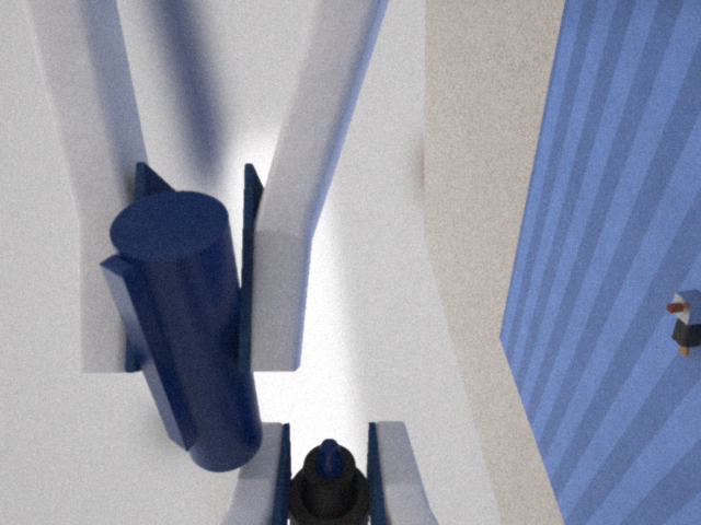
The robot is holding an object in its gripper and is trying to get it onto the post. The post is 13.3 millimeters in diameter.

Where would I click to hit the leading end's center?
x=225, y=437
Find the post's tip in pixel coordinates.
x=329, y=445
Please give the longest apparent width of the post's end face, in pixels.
19
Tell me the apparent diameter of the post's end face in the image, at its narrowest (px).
16
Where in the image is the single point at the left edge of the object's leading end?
x=187, y=442
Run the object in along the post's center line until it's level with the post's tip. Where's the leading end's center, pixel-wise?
x=226, y=440
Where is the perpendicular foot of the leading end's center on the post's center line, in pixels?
x=329, y=442
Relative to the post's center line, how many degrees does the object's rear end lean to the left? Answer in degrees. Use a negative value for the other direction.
1
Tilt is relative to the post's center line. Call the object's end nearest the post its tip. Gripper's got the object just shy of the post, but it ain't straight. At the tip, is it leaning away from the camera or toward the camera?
Away
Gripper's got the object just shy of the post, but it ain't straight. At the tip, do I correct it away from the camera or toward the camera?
Toward
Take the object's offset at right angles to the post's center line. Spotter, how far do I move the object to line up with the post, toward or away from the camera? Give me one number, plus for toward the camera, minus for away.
+5.0 mm
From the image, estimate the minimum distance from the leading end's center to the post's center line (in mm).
22.3
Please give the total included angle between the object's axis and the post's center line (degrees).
7
